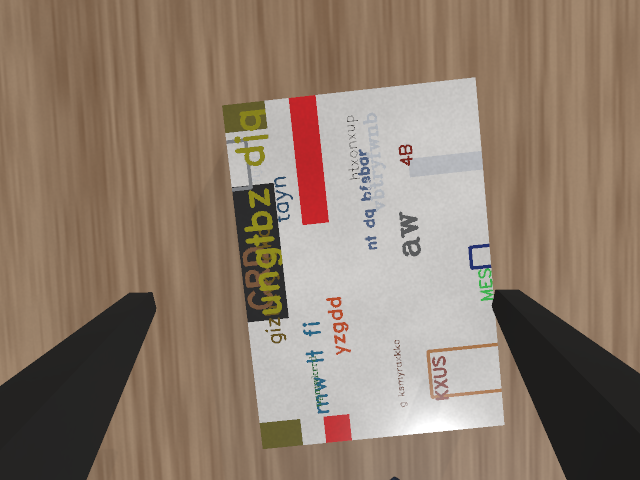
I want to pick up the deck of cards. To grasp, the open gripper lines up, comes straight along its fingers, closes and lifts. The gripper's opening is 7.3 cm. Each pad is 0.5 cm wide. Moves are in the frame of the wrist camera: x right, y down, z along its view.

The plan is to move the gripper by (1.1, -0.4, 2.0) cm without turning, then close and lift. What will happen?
It's held firmly, and lifts cleanly.
